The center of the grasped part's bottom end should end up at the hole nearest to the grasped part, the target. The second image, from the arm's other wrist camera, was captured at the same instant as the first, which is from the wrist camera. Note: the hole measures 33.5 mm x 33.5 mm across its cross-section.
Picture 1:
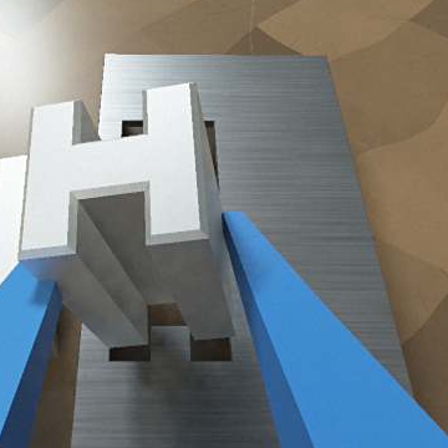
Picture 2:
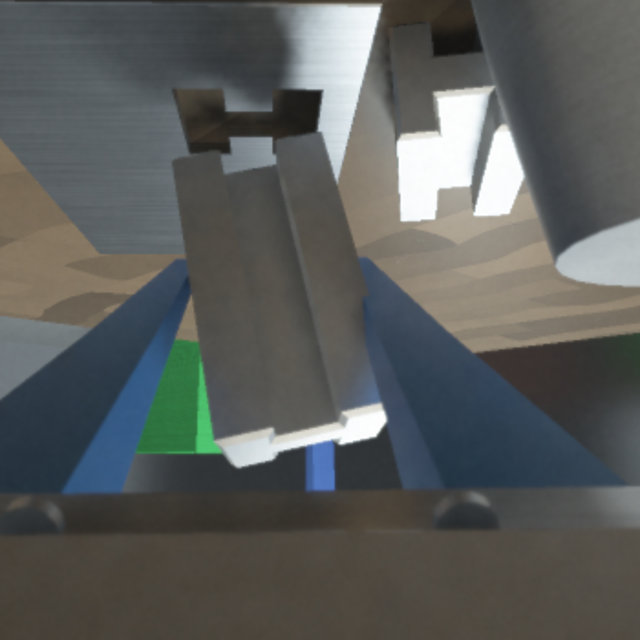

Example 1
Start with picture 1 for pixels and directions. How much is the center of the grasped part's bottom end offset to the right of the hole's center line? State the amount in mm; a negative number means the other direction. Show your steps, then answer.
Tip at [169, 283], hole at [169, 305]
Gap along the axis ≈ 15.0 mm
Pushed straight in, it lands at [168, 308]
Its miss has a component of 1.4 px to the left
Scale that way ≈ 3.49 px/mm
Offset = 1.4 / 3.49 = 0.4 mm
Answer: -0.4
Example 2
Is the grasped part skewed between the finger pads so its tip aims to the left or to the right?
Right
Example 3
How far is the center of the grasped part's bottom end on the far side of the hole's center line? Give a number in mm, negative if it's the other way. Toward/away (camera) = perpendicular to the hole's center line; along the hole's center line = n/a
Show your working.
Picture 1: tip at [169, 283], hole at [169, 305]
Picture 2: tip at [251, 179], hole at [250, 124]
Let g be the gap along the axis, d the offset away from picture 1's camera, and s the offset to the right in picture 1
s ≈ -0.4 mm
In picture 1 it looks 5.8 mm out along the axis: 0.45 g + 0.9 d = 5.8
In picture 2 it looks 12.7 mm out along the axis: 0.88 g + 0.47 d = 12.7
Solving: g = 15.0 mm, d = -1.1 mm
Answer: -1.1
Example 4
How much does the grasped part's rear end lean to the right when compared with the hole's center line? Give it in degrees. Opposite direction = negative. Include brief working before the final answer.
Tip at [169, 283]
50 mm back along its center line: [122, 189]
If it were straight, that would be at [173, 158]
The difference has a component of 49.4 px to the left
At about 5.21 px/mm, that's 49.4 / 5.21 = 9.5 mm
Its rear end leans asin(9.5 / 50) = 11° that way, so its tip points to the right
Answer: -11
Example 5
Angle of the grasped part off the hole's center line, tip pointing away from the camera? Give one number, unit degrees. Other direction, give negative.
8
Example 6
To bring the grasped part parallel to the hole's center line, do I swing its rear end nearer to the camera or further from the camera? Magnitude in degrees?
Further, 8°
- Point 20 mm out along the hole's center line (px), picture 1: [171, 270]
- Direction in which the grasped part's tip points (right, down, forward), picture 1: [0.19, 0.46, 0.87]
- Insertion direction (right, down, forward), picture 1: [-0.01, 0.58, 0.81]
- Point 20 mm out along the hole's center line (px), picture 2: [249, 201]
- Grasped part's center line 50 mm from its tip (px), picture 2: [297, 392]
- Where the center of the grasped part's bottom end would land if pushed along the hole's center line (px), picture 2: [251, 123]
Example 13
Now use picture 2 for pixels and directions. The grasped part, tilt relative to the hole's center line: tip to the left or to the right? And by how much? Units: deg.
Left, 11°
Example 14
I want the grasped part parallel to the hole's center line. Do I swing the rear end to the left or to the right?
Left
